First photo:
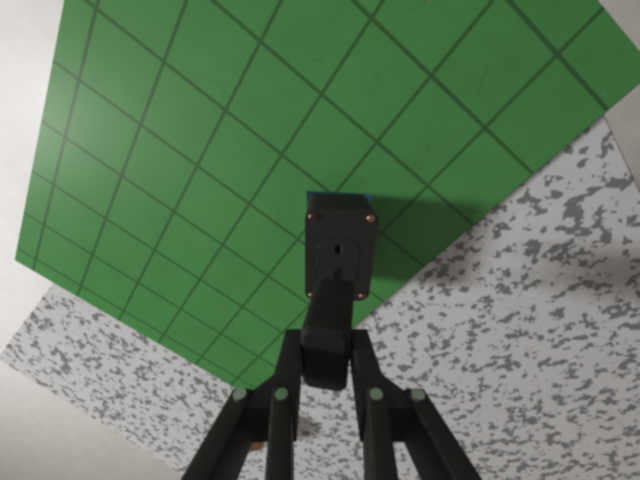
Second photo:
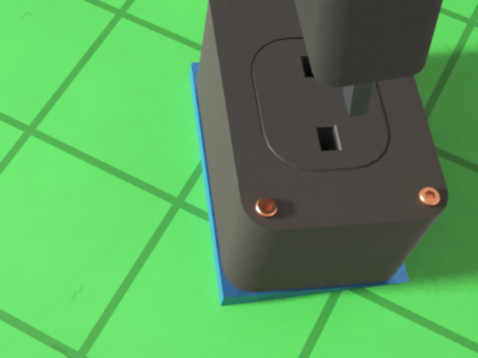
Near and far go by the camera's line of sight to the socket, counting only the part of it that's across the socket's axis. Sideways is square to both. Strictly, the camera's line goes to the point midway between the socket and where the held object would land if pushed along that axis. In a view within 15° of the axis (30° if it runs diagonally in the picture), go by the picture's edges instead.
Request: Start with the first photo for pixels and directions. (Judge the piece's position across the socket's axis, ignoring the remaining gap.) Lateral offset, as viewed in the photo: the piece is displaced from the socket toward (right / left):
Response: Left

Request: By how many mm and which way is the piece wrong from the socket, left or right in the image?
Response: 1.1 mm left

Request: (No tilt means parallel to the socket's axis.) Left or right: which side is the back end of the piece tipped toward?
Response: Left

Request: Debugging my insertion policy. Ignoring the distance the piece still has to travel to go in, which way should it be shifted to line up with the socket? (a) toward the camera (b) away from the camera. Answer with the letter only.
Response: a

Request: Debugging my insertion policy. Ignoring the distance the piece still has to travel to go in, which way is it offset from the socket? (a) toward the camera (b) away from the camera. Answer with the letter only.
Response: b

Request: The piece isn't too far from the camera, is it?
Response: Yes, it is.
